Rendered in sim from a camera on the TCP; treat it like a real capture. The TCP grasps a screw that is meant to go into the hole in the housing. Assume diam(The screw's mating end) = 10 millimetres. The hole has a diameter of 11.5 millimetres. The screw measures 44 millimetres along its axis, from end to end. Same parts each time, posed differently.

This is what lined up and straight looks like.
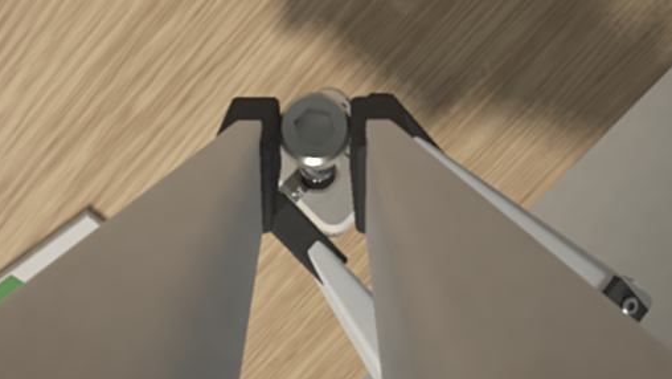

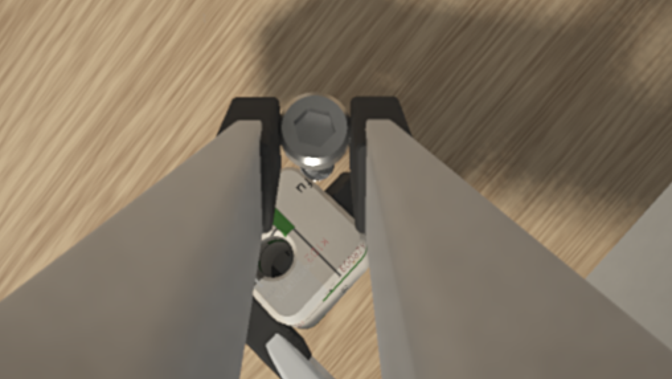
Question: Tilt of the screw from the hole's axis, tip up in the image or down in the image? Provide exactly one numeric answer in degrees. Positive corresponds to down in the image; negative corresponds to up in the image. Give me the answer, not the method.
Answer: -7
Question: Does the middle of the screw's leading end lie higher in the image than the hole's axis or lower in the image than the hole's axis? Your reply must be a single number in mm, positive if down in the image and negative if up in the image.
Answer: -22.7
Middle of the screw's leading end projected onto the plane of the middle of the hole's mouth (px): (321, 174)
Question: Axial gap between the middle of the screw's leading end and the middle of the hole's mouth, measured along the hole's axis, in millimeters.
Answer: Hard to tell when looking along the axis: probably 2 to 21 mm. A look from the side would settle it.

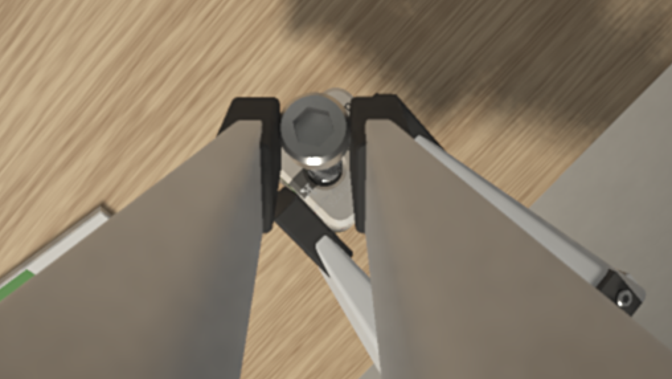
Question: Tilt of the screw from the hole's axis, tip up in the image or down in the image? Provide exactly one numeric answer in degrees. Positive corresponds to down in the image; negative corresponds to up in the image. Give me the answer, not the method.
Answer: 0
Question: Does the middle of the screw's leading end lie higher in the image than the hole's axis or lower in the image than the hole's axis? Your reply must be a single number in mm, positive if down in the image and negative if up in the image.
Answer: +2.2
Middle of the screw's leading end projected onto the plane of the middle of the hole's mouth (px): (324, 174)
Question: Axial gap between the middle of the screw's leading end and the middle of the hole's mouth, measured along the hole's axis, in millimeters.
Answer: Hard to tell when looking along the axis: probably 11 to 31 mm. A look from the side would settle it.

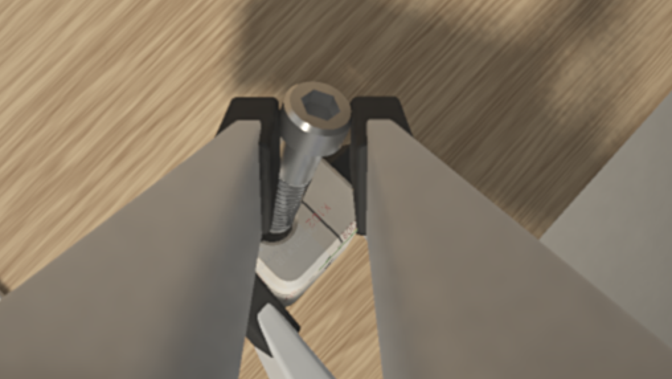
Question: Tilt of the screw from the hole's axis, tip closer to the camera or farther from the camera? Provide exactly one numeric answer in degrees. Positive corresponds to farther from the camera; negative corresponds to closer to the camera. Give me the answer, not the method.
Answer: -17
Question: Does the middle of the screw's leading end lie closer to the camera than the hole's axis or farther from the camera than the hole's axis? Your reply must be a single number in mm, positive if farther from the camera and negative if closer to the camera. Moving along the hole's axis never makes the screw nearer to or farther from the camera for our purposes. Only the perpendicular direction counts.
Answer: -0.1
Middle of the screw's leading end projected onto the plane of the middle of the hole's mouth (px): (273, 220)
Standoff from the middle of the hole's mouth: 3.0 mm
